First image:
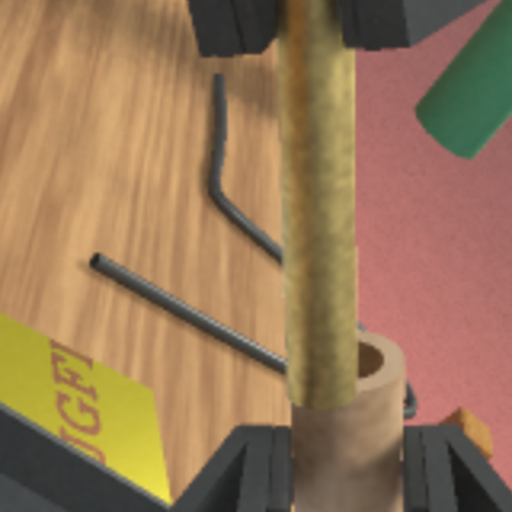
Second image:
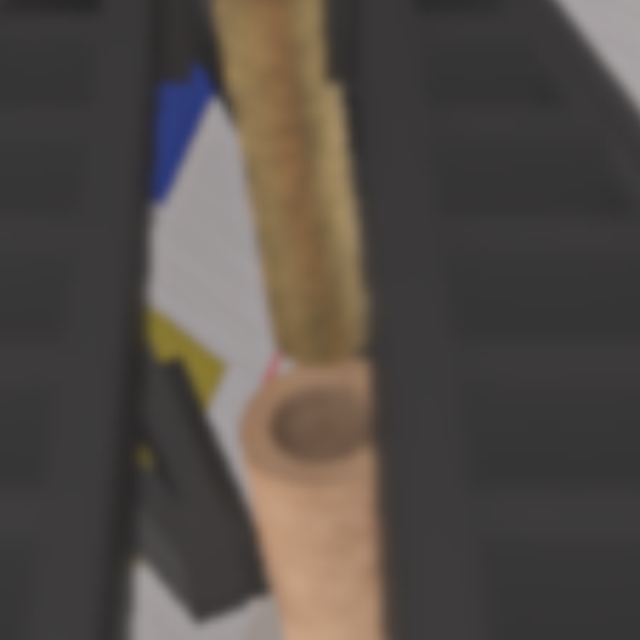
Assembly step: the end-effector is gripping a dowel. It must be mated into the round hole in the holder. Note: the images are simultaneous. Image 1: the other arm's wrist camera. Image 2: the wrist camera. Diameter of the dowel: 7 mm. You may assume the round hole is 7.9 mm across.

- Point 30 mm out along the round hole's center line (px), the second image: (257, 82)
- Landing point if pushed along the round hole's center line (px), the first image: (321, 401)
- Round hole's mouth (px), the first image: (346, 359)
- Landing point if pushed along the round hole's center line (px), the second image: (321, 338)
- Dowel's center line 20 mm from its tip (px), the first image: (318, 201)
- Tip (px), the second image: (320, 329)

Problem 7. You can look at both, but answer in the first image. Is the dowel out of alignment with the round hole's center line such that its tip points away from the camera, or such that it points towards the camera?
Towards

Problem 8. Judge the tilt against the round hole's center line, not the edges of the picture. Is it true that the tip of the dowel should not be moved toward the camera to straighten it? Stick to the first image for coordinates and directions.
Yes
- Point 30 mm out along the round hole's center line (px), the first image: (345, 84)
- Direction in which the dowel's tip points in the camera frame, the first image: [0.00, 0.86, 0.50]
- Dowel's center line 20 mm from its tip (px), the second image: (291, 138)
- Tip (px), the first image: (321, 394)

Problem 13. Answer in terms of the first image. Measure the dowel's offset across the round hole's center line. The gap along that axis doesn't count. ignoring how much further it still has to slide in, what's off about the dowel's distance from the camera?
it's too close

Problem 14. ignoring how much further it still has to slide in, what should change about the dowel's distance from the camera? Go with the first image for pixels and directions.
make it farther

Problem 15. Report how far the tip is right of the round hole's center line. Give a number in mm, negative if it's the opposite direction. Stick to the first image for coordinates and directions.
-2.6

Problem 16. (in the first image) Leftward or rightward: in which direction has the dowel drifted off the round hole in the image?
Leftward
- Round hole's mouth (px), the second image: (325, 421)
